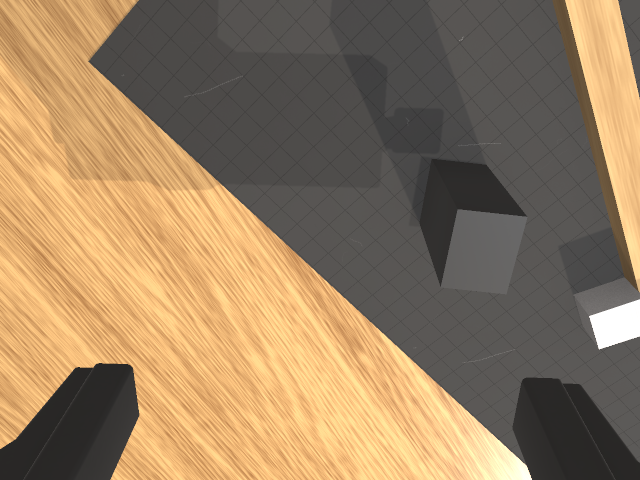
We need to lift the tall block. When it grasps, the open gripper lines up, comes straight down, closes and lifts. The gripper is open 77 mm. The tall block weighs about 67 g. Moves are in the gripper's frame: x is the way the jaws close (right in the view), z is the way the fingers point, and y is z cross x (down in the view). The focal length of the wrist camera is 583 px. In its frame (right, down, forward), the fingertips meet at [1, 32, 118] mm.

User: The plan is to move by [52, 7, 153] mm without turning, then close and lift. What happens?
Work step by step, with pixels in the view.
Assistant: Open fingertips: [361, 185] and [534, 190]
Their height above the table: 45 mm
Way in: clear.
The fingers overlap it by 27 mm from their tips.
Width at the pads: 29 mm
Once gripped, the pads press on it about 5° from head-on.
Weight: about 67 g
Center of mass: [465, 220], 17 mm horizontally from the middle of where it's gripped
The pads can hold that.
Answer: It's held firmly, and lifts cleanly.

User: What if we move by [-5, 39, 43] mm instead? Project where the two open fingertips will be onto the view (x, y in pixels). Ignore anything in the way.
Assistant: [178, 402] and [436, 411]
